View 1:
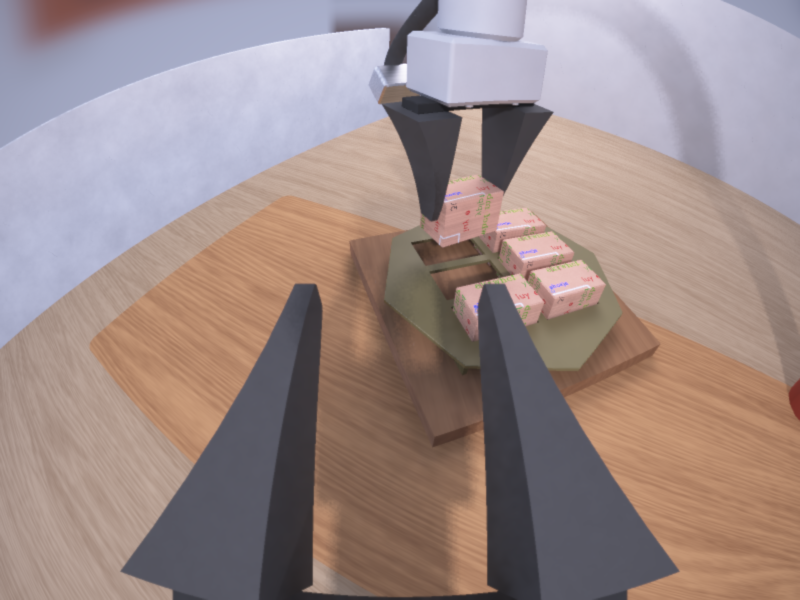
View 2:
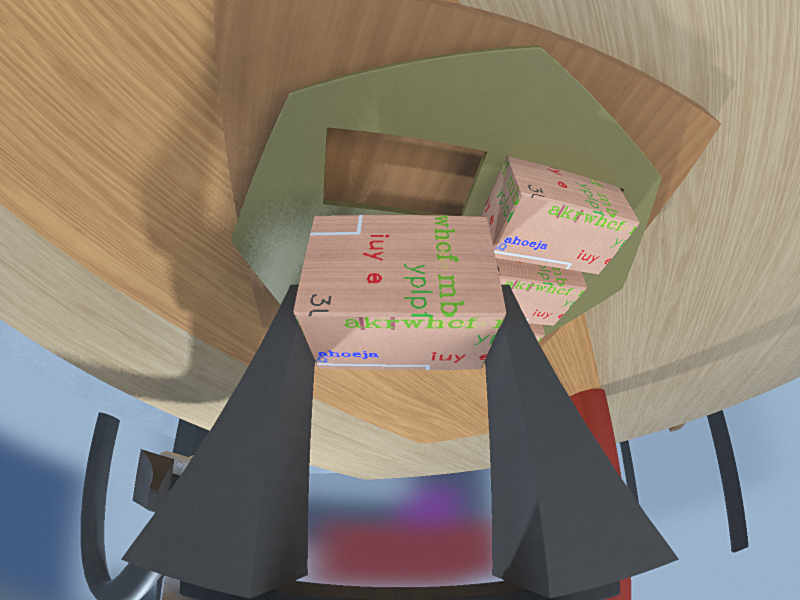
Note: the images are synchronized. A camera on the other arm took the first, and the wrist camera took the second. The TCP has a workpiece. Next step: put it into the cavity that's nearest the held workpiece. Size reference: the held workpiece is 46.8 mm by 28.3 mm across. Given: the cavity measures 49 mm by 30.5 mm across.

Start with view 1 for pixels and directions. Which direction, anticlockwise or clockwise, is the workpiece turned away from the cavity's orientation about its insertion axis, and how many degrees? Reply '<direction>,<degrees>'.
anticlockwise,10
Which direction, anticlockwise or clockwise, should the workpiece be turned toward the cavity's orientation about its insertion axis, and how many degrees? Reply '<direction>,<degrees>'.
clockwise,10
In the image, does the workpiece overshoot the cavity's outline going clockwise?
No.
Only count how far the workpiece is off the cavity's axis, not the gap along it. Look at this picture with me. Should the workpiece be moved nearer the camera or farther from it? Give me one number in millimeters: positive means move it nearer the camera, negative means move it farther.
-7.5 mm
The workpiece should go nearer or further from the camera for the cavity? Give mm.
Further, 7.5 mm.
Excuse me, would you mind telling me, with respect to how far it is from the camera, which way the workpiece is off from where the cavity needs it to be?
Too near the camera
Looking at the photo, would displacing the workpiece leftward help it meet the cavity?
Yes
